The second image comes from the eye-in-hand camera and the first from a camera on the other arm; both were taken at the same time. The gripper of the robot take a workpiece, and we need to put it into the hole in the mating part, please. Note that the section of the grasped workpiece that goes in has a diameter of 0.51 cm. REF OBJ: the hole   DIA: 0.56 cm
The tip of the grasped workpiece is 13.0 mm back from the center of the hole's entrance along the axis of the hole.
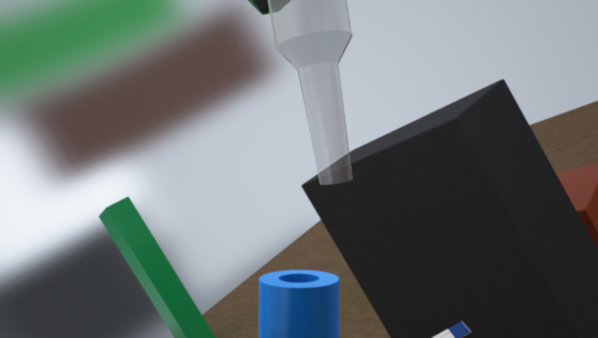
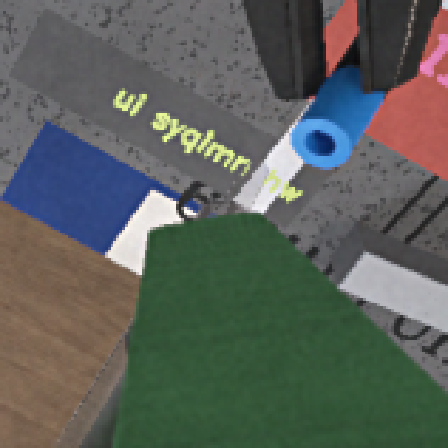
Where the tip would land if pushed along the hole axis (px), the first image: x=336, y=286
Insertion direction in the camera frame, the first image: [0.00, 1.00, -0.05]
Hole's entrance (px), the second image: x=320, y=143
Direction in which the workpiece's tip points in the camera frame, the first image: [0.16, 0.99, 0.05]
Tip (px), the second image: x=256, y=169
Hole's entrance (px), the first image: x=299, y=278
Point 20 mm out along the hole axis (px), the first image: x=299, y=131
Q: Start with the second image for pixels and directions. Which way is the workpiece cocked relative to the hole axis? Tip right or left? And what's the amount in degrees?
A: 3° left
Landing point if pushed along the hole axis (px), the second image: x=288, y=124
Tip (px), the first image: x=336, y=181
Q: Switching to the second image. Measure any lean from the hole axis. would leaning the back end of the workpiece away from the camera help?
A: yes
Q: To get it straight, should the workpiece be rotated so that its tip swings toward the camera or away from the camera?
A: Toward the camera
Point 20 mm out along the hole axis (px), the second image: x=272, y=216
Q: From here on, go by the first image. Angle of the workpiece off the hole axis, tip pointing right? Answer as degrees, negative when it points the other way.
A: 9
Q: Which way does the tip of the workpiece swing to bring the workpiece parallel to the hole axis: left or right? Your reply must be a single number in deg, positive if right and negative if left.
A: -9
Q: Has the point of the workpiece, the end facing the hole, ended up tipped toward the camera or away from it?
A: Away from it
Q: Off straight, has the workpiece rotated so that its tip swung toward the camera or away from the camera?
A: Away from the camera
